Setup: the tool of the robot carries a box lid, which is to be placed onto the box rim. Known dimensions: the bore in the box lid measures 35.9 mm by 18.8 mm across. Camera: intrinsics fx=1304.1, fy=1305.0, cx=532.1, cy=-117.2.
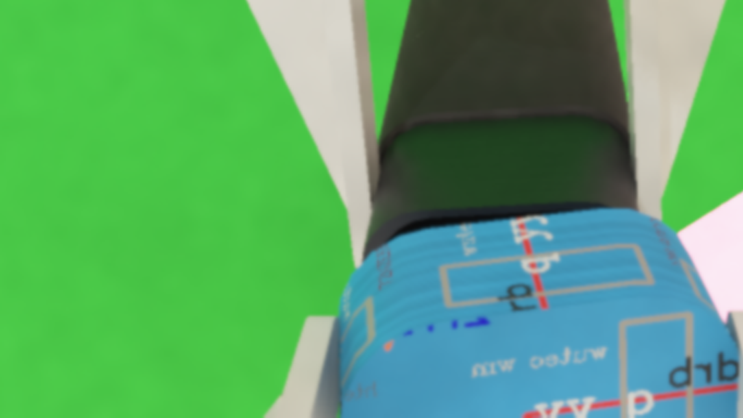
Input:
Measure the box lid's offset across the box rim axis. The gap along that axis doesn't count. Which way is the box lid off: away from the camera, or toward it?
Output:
toward
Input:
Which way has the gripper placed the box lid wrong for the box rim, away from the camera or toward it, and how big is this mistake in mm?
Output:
Toward the camera, 2.7 mm.
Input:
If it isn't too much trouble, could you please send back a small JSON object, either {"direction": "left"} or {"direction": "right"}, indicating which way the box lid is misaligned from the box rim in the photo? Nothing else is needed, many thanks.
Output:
{"direction": "right"}
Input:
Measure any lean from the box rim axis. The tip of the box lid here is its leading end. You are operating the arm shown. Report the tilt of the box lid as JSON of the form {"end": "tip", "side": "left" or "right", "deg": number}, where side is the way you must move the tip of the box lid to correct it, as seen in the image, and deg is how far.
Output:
{"end": "tip", "side": "right", "deg": 8}
